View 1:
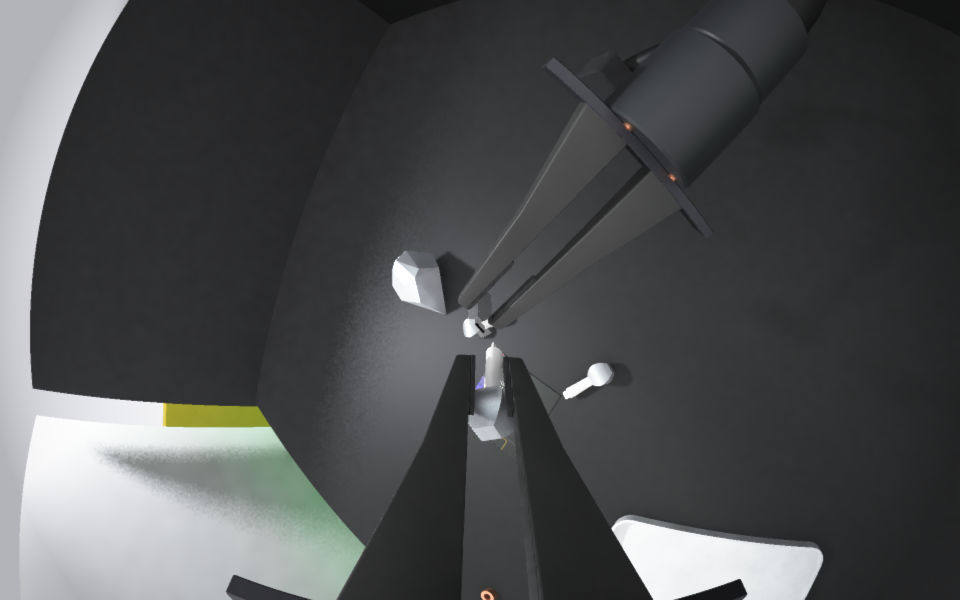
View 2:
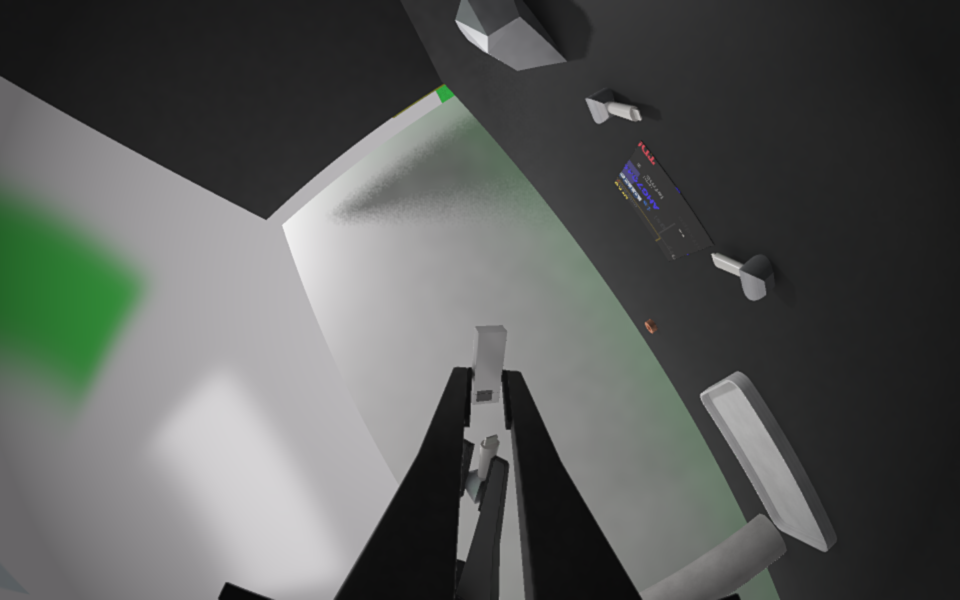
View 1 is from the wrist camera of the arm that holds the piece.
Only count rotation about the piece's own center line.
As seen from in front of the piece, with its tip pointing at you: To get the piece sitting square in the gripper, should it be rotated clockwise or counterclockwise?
counterclockwise
